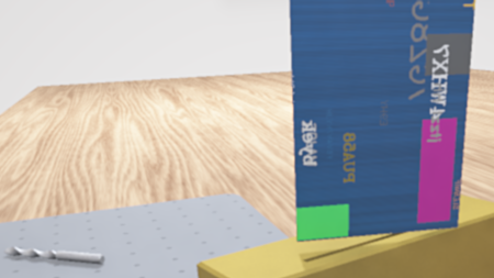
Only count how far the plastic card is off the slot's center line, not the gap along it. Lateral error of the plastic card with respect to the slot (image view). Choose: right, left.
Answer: Right
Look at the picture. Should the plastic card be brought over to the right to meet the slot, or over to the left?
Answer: left
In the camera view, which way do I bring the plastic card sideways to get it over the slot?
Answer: To the left
